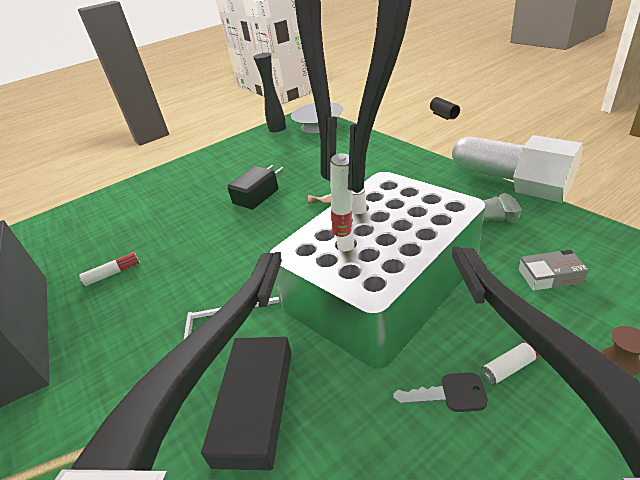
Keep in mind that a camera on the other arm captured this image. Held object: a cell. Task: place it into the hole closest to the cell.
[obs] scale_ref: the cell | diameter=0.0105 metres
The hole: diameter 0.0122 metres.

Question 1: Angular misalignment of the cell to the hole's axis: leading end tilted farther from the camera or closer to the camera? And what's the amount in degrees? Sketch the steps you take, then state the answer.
If it were straight, the cell would be seen about 53° from end-on
It's seen about 47° from end-on
Its top leans 53 - 47 = 6° closer to the camera, so its leading end points farther from the camera
Answer: Farther, 6°

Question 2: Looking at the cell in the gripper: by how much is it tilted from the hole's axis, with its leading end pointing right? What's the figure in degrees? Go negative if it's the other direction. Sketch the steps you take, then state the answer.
Leading end at (341, 230)
30 mm back along its center line: (341, 184)
If it were straight, that would be at (334, 180)
The difference has a component of 6.3 px right
At about 2.09 px/mm, that's 6.3 / 2.09 = 3.0 mm
Its top leans asin(3.0 / 30) = 6° that way, so its leading end points left
Answer: -6

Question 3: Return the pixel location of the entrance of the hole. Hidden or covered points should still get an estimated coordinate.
(349, 270)

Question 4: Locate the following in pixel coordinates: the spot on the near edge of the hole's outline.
(350, 277)

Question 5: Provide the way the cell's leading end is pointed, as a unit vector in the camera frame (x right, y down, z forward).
[0.03, 0.71, 0.70]

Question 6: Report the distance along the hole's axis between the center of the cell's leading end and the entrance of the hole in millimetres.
29.8 mm
